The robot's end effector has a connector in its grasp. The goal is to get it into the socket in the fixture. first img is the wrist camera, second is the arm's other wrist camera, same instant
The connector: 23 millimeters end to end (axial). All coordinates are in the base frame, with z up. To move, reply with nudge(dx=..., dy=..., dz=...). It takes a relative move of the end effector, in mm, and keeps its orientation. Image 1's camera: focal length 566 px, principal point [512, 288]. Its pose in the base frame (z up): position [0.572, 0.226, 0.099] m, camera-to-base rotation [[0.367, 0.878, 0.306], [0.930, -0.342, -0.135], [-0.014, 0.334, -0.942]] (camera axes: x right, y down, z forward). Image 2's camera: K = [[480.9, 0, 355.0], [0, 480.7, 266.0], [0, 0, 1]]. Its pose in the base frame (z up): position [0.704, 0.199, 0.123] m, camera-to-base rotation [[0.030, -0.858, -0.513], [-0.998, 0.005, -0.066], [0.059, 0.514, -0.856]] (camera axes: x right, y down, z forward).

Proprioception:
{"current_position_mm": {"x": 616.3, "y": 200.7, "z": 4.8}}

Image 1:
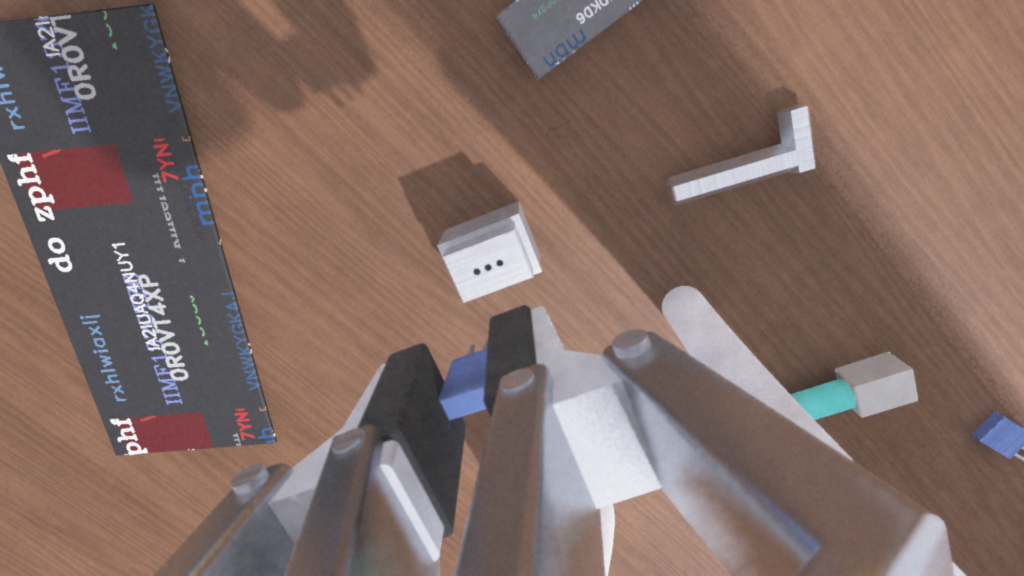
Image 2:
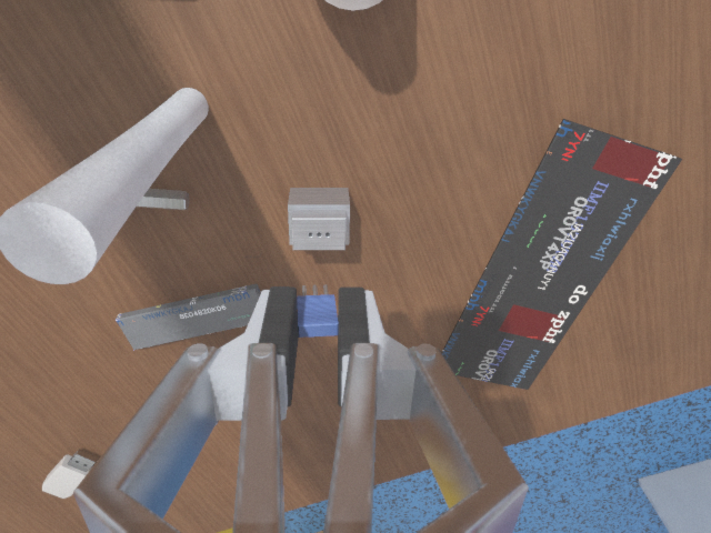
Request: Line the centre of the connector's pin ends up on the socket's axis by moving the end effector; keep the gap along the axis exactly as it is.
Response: nudge(dx=-3.3, dy=-1.1, dz=0.0)

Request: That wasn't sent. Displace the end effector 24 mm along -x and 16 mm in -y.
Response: nudge(dx=-24.0, dy=-16.0, dz=0.0)
